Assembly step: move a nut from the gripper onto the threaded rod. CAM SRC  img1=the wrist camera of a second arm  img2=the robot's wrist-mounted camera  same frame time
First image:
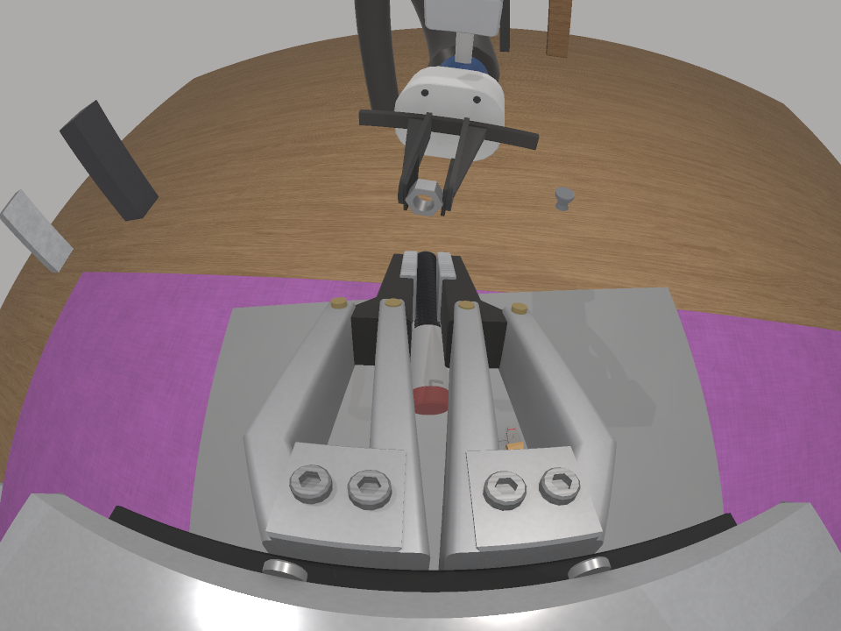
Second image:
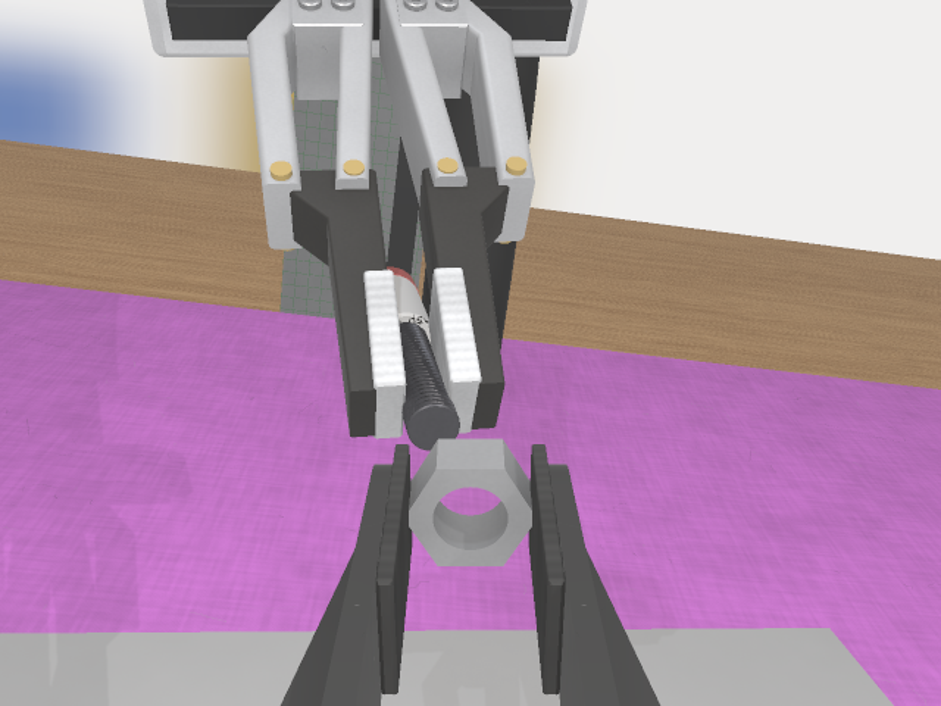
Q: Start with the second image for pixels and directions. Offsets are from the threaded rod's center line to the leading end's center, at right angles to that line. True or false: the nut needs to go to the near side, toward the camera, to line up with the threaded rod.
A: False
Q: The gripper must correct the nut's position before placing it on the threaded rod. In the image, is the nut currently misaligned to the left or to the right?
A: To the right
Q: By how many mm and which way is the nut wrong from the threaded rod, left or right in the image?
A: 2.5 mm right
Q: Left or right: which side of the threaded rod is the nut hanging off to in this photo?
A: right
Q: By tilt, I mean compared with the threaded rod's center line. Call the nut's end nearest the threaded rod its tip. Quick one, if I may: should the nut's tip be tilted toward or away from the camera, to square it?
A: Toward
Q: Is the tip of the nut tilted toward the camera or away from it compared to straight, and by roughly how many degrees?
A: Away from the camera, 4°
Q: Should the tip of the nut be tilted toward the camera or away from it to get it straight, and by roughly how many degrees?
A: Toward the camera, 4°
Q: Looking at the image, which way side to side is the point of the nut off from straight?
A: Right
